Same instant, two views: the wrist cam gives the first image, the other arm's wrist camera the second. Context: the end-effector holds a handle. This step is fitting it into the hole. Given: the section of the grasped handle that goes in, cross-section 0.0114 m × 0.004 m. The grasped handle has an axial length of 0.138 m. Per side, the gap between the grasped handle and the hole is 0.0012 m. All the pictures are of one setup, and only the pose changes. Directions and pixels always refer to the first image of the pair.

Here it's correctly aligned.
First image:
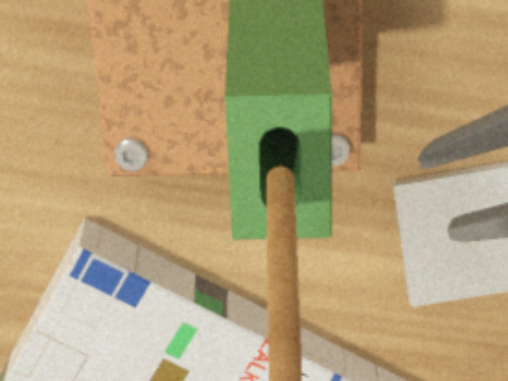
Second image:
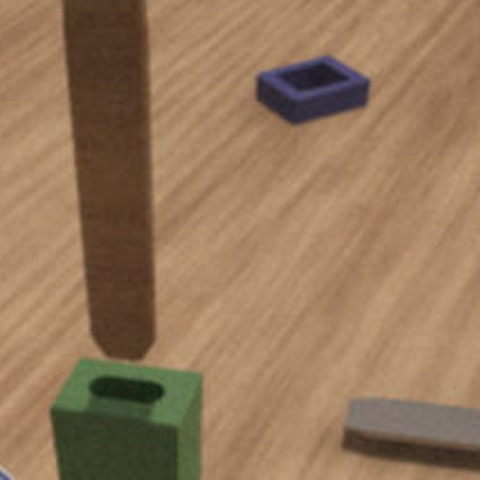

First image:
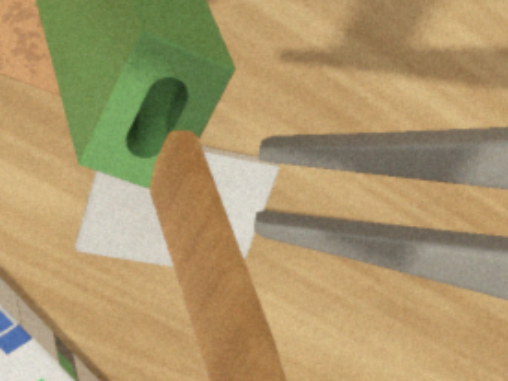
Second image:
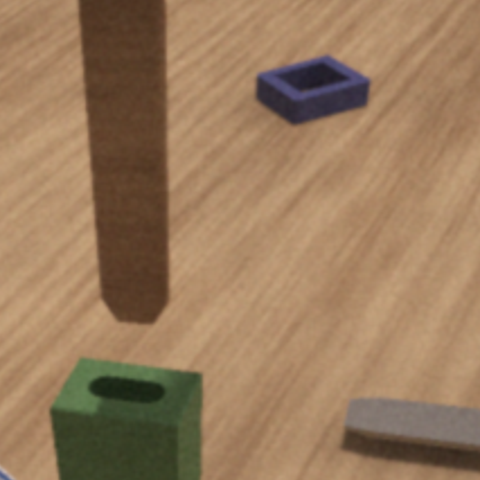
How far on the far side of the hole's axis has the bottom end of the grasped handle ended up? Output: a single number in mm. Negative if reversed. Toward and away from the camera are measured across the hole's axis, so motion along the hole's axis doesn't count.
-2.3
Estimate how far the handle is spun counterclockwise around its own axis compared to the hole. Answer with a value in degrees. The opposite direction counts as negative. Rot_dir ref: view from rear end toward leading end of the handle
+1
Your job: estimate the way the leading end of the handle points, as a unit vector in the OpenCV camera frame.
[-0.24, -0.71, 0.66]
